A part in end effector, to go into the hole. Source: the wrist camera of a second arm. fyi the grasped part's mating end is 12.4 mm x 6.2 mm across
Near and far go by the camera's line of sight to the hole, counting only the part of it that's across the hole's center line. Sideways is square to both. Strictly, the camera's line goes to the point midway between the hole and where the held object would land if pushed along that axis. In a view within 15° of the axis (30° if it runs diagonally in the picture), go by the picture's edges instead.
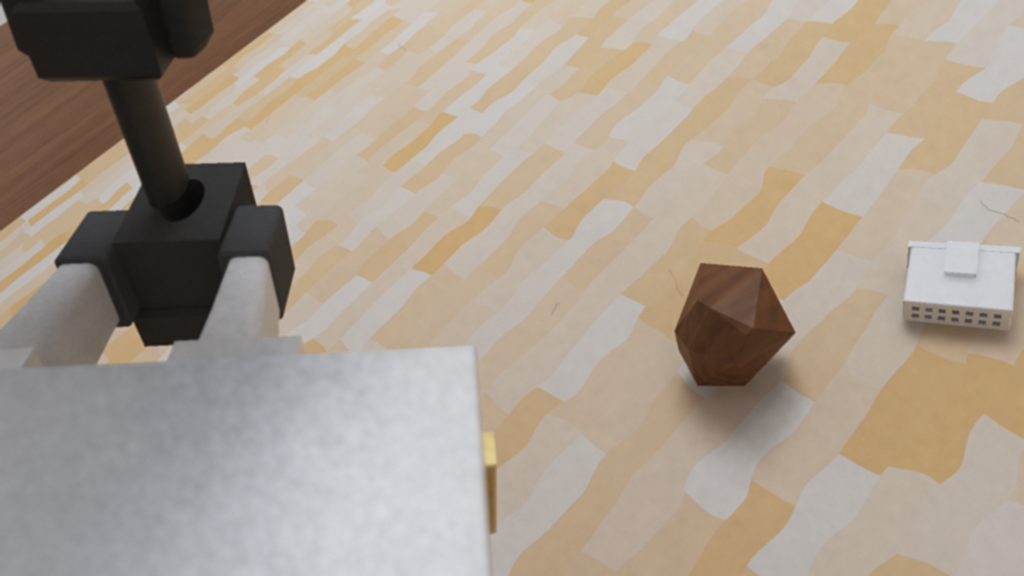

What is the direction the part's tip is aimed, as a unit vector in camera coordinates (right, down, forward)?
[-0.01, 0.76, 0.65]
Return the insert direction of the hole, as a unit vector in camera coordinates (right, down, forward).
[-0.02, 0.74, 0.67]
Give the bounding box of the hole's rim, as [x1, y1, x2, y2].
[160, 179, 204, 221]
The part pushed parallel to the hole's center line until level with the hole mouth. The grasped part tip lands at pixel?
[173, 202]
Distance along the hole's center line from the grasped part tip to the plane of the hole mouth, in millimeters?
2.5 mm
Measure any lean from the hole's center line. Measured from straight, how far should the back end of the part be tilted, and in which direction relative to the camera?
2°, toward the camera
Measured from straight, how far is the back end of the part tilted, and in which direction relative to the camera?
2°, away from the camera
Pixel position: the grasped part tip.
[169, 190]
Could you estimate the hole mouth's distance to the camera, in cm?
14.4 cm
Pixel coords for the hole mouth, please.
[183, 199]
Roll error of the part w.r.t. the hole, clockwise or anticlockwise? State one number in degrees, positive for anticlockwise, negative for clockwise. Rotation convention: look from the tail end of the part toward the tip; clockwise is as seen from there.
-1
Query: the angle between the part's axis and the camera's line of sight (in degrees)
60 degrees
